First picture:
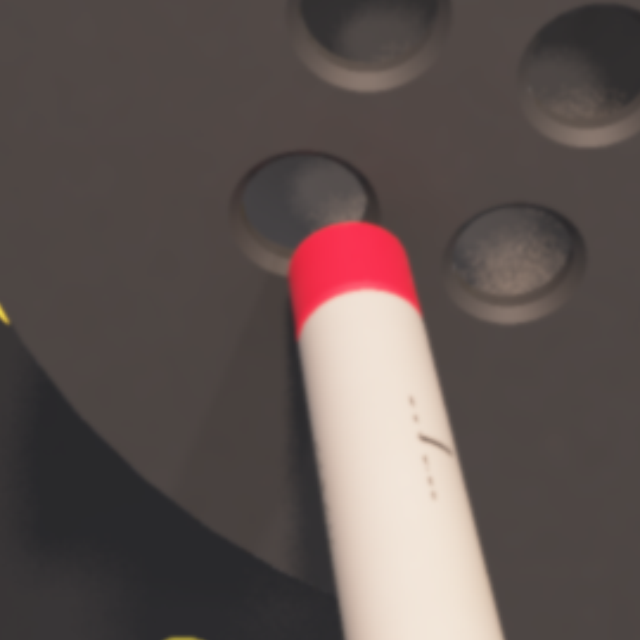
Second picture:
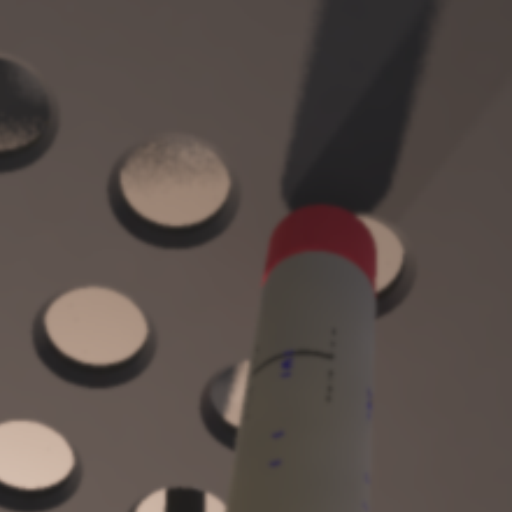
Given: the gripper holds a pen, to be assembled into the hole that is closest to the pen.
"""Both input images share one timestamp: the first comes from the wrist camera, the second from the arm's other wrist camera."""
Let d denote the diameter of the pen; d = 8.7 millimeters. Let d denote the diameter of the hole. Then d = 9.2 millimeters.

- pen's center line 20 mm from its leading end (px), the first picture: x=385, y=454
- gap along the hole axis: 2.0 mm

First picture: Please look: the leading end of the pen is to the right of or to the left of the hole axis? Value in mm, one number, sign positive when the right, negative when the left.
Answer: 2.9
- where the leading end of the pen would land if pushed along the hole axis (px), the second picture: x=321, y=234
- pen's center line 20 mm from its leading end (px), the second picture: x=309, y=383
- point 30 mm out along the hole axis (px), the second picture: x=376, y=511

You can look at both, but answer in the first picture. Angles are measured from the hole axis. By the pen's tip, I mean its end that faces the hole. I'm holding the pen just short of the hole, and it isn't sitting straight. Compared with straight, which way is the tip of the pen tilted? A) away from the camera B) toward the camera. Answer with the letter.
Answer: B

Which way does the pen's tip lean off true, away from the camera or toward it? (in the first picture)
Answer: Toward
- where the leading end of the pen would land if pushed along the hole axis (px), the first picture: x=345, y=248

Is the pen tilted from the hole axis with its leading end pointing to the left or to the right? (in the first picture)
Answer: left
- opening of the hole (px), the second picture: x=350, y=269
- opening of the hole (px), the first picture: x=304, y=216
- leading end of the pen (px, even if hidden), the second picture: x=322, y=247
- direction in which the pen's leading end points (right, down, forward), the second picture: [0.18, -0.42, 0.89]
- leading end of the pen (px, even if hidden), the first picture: x=346, y=264

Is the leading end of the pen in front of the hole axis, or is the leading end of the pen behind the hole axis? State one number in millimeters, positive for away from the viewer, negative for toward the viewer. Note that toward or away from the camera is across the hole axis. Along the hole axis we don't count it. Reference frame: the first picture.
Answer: 2.9

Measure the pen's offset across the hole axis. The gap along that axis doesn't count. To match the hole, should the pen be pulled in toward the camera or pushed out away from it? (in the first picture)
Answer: Pulled in

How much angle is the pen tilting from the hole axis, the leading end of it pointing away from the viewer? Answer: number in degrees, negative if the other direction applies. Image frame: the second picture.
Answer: 3

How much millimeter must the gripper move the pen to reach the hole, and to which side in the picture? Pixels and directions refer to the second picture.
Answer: 2.0 mm to the right

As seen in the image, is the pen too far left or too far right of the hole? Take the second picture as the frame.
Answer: Too far left
